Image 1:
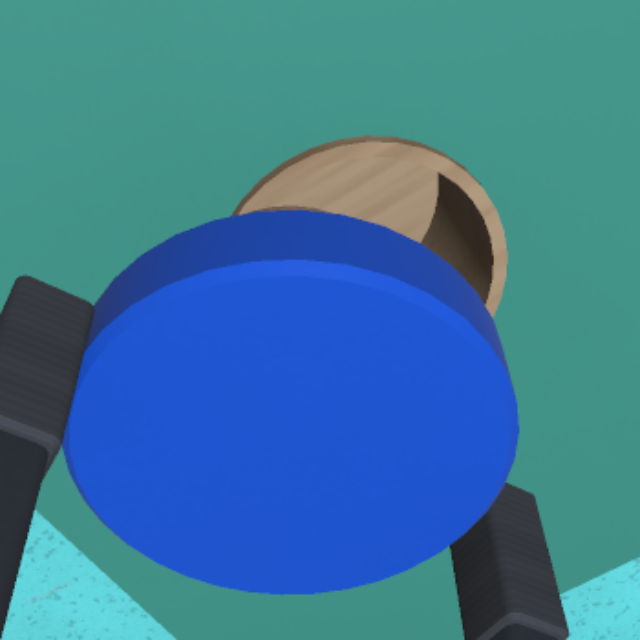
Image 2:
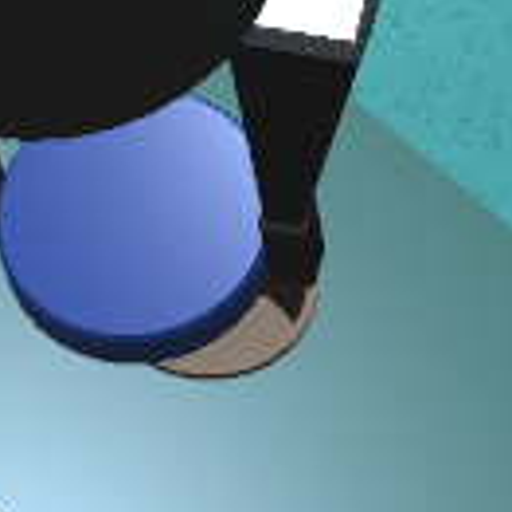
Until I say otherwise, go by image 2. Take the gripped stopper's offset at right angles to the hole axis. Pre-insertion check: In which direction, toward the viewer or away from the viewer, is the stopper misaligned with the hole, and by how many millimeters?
Toward the viewer, 2.1 mm

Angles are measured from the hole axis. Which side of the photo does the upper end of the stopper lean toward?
The left.

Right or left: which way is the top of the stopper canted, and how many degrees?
Left, 6 degrees

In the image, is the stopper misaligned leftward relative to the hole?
Yes

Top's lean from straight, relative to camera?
7° toward the camera.

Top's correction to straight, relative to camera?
7° away from the camera.

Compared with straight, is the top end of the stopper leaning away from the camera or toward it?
Toward
